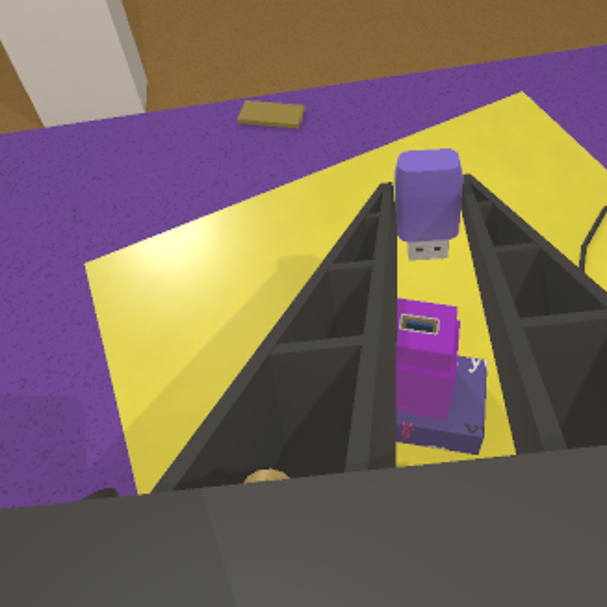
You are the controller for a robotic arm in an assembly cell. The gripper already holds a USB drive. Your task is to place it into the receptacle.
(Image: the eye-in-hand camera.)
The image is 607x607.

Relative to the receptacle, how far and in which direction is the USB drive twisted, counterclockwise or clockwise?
It's twisted 12° counterclockwise.
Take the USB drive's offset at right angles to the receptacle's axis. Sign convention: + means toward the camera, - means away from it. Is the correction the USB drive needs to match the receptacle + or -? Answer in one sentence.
The correction is +.
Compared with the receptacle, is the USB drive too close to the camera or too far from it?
Too far
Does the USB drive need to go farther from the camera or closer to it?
Closer to the camera, by 2.0 mm.
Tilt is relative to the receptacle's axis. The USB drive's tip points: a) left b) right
b
